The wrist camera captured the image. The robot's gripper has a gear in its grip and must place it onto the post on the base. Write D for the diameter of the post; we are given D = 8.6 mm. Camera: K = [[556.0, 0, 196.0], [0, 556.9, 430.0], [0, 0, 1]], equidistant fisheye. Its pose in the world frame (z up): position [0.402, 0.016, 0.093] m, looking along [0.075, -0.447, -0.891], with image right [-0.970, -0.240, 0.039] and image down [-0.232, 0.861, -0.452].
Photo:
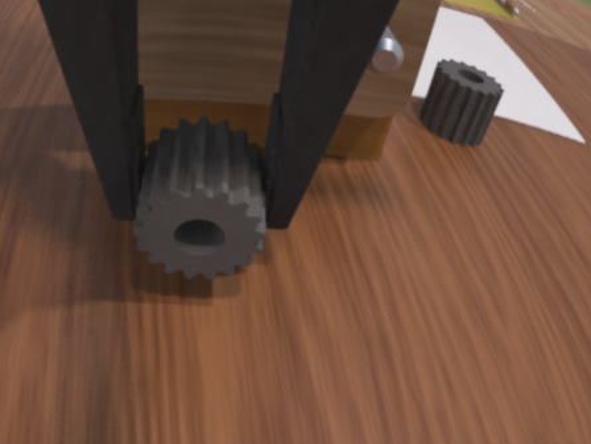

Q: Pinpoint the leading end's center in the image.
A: (203, 162)

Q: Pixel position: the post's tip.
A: (384, 60)

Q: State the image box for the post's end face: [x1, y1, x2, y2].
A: [372, 49, 397, 71]

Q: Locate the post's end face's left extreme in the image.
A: (372, 61)

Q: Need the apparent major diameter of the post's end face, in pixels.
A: 25

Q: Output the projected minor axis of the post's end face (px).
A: 22

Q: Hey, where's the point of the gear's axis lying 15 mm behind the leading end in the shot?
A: (201, 210)

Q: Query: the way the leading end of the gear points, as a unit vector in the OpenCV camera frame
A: [0.05, -0.91, 0.40]

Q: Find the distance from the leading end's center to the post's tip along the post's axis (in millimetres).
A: 5.7

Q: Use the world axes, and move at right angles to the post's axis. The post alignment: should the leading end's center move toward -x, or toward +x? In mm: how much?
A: 33.0 mm -x

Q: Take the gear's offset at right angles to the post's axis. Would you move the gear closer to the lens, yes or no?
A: Yes

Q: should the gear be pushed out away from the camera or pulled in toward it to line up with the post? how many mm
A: pulled in toward the camera, 14.4 mm

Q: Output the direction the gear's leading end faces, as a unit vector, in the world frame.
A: [0.20, -0.98, 0.05]

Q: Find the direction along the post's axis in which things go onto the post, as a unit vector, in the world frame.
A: [0.22, -0.98, 0.00]

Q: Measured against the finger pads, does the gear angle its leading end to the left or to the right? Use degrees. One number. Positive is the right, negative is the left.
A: 0

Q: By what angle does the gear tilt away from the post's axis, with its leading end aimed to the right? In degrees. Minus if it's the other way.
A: 2

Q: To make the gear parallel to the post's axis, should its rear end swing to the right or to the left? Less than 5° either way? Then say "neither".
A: neither

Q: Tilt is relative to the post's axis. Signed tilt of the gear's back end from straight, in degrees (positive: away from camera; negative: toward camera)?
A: +3°

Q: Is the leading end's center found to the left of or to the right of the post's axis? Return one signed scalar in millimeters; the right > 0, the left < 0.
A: -40.3

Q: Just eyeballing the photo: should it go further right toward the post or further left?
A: It should go further right.

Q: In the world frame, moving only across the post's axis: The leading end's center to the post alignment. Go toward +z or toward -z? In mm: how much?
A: 26.3 mm +z
